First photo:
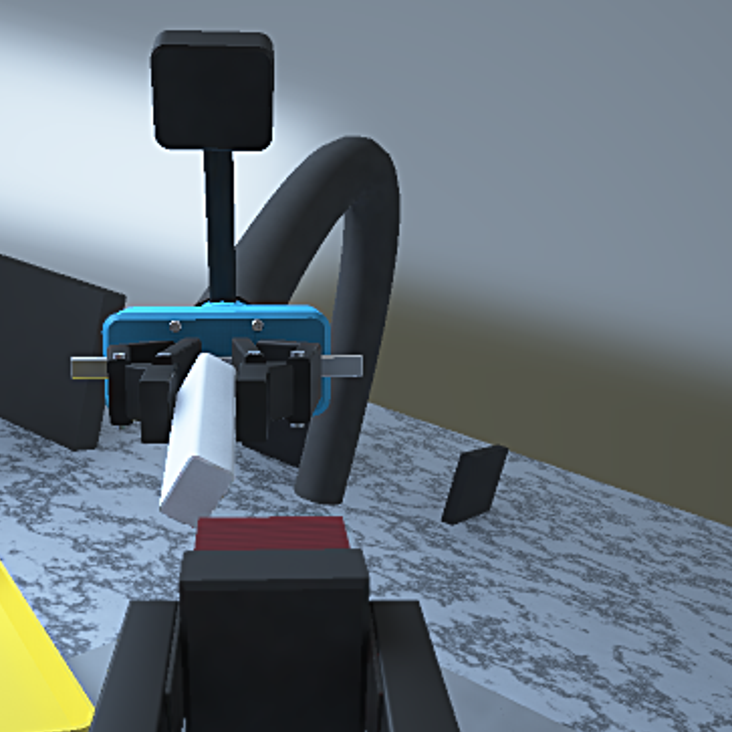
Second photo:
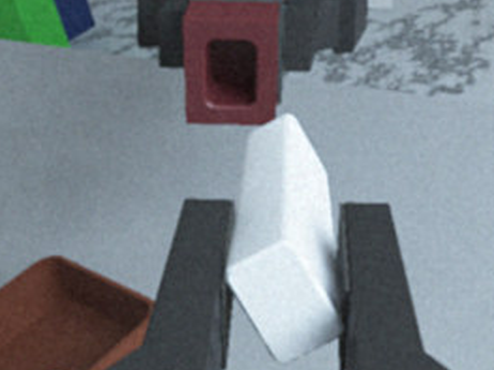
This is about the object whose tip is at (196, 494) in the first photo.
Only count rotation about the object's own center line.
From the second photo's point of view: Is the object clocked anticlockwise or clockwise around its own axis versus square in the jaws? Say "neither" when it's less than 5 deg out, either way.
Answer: anticlockwise

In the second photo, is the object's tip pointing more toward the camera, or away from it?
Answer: away

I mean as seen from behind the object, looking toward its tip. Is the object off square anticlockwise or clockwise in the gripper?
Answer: anticlockwise
